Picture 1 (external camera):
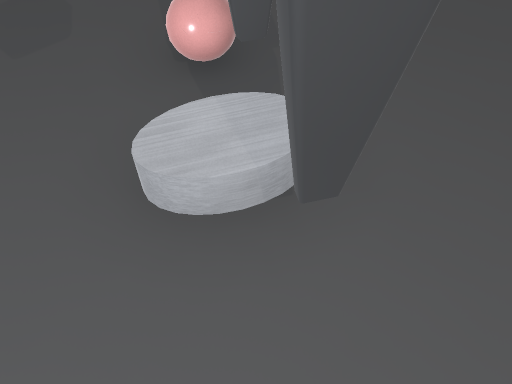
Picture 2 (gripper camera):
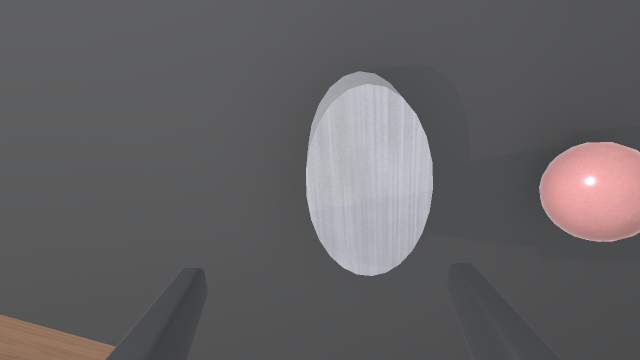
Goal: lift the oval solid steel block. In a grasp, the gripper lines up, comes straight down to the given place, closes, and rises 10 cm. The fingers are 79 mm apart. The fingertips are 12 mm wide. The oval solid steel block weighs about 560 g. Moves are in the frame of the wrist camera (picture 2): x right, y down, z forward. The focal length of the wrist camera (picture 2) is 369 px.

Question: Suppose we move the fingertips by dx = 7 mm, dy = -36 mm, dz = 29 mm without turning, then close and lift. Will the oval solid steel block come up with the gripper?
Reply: Yes.
